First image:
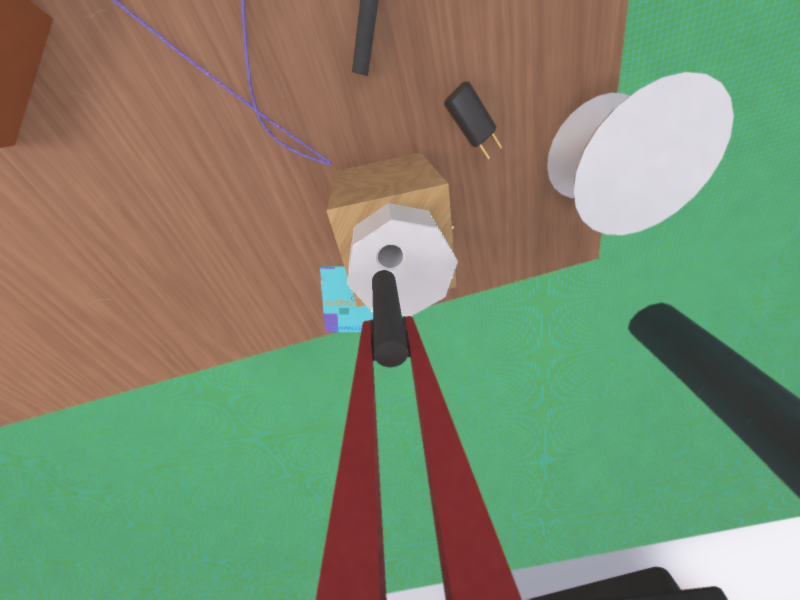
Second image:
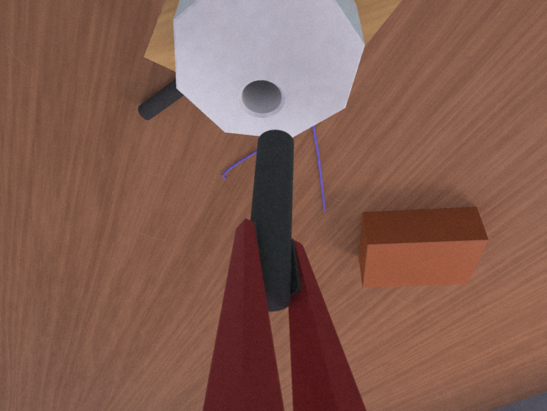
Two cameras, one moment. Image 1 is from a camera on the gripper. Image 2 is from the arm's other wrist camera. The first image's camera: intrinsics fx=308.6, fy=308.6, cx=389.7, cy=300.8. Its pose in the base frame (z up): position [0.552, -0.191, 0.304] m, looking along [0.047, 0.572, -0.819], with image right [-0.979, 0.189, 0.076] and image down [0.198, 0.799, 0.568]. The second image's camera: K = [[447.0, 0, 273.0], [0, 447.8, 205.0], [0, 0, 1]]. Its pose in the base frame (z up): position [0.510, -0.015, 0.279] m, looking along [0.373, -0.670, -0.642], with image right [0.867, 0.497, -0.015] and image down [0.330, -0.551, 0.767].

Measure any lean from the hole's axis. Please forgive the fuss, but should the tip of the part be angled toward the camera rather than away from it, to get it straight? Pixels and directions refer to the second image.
No

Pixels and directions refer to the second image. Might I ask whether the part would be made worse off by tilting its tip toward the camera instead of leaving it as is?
Yes

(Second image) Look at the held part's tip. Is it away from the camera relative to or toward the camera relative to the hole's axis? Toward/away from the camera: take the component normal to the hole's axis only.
away
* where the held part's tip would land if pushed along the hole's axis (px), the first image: x=381, y=261
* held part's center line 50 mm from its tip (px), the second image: x=268, y=271

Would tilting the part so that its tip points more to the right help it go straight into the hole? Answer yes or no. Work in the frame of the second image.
no

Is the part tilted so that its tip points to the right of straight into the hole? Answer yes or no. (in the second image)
yes
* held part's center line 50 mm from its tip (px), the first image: x=389, y=339

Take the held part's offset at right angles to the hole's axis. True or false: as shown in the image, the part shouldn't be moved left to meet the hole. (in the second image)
False
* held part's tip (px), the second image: x=275, y=143
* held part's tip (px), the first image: x=383, y=280
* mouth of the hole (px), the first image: x=390, y=257
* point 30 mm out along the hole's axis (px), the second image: x=258, y=154
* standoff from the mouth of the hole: 22.3 mm
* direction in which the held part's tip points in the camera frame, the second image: [0.05, -0.80, 0.60]
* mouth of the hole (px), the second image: x=261, y=99
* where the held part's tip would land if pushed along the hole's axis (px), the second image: x=276, y=103
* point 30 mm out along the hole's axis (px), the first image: x=395, y=284
